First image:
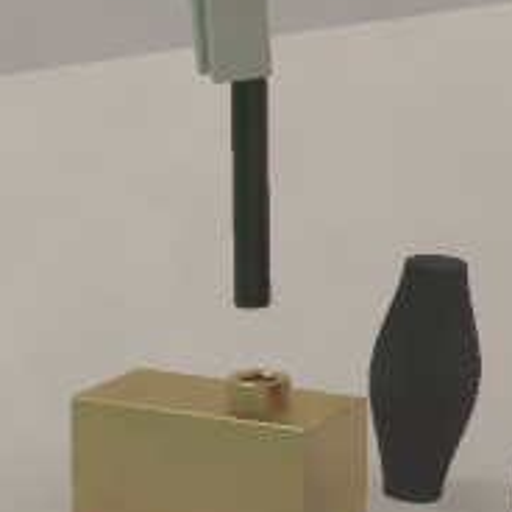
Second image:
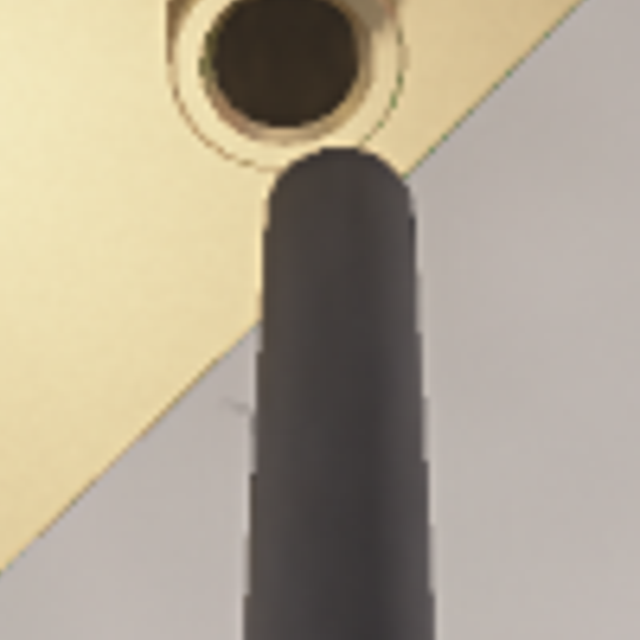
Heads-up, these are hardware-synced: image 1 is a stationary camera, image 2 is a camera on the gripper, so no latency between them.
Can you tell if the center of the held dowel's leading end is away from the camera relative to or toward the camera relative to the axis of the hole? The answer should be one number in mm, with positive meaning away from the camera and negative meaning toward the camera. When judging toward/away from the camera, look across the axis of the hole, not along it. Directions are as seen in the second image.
2.2
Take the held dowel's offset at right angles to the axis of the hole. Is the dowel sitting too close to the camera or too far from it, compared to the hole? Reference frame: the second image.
Too far
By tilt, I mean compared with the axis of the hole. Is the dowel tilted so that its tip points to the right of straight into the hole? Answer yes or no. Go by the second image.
yes
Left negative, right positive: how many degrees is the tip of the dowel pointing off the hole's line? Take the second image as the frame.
4°
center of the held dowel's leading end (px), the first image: (252,306)
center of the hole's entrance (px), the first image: (258,376)
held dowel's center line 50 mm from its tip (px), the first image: (249,86)
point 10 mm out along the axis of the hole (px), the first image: (258,334)
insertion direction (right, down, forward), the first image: [0.07, 0.96, 0.27]
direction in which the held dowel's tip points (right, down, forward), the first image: [0.07, 0.98, 0.21]
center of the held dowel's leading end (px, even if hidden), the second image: (339,211)
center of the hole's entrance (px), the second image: (287,64)
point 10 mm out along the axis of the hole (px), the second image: (297,128)
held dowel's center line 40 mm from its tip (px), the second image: (339,579)
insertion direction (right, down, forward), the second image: [0.00, -0.31, 0.95]
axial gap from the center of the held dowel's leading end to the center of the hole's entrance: 17.2 mm
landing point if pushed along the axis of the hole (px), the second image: (319,94)
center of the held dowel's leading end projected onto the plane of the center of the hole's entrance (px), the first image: (252,379)
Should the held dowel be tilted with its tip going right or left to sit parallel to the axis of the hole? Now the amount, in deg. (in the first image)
left, 1°
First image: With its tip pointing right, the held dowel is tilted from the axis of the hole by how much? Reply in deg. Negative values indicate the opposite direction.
1
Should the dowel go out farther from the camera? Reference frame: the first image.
Yes
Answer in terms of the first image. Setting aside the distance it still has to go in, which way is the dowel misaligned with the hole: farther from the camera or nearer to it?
Nearer
